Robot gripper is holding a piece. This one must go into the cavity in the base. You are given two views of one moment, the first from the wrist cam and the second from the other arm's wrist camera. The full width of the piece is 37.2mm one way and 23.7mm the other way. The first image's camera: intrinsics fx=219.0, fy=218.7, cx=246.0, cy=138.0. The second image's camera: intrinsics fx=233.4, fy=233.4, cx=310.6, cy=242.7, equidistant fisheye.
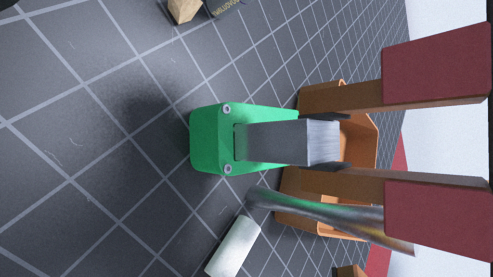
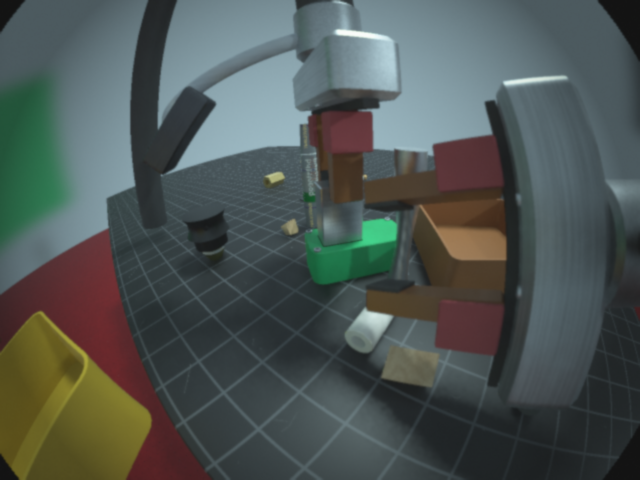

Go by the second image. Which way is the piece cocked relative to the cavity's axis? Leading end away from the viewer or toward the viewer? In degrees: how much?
0 degrees
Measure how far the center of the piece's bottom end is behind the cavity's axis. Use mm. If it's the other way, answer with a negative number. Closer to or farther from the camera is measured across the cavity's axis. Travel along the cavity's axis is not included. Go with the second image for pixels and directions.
0
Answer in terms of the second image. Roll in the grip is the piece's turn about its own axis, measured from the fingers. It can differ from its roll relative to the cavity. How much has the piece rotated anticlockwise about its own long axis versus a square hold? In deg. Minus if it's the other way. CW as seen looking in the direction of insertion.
0
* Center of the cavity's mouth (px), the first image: (253, 141)
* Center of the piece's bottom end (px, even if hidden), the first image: (253, 141)
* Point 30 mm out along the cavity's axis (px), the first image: (289, 141)
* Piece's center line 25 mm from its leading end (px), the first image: (282, 141)
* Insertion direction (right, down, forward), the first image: [-0.71, 0.01, 0.71]
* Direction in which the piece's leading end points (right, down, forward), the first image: [-0.71, 0.01, 0.71]
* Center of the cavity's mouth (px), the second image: (339, 237)
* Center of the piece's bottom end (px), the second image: (339, 237)
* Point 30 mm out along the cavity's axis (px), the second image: (339, 208)
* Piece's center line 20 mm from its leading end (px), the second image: (339, 218)
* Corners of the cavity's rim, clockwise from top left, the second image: (316, 235), (353, 229), (363, 240), (323, 247)
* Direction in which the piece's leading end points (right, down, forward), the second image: [0.07, 0.87, 0.49]
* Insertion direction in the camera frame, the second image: [0.07, 0.87, 0.49]
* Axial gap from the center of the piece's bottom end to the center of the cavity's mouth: 0 mm
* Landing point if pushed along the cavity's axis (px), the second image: (339, 237)
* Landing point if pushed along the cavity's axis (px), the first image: (253, 141)
